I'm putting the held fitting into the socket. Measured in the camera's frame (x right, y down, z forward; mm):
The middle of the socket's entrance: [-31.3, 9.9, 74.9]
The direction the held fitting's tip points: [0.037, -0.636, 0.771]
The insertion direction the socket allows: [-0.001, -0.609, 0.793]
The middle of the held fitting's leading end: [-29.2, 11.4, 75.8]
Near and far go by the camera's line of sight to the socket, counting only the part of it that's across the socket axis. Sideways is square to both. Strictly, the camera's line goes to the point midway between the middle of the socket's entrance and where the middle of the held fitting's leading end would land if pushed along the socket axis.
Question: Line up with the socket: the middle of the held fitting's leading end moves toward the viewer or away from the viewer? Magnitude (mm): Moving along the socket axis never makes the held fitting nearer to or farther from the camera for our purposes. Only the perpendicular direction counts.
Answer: Toward, 0.5 mm
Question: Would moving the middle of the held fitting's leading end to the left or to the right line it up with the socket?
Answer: Left
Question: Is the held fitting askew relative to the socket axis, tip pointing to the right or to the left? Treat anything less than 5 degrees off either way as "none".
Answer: none
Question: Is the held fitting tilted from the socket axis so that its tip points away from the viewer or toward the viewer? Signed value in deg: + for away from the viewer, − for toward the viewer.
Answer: -3
